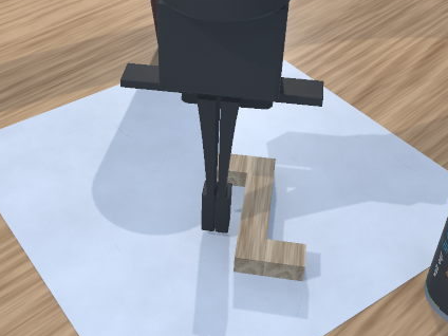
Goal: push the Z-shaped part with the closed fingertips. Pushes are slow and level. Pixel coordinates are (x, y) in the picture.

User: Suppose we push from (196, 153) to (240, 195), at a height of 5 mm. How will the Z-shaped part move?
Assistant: It slides, and turns clockwise by about 15° (seen from above).
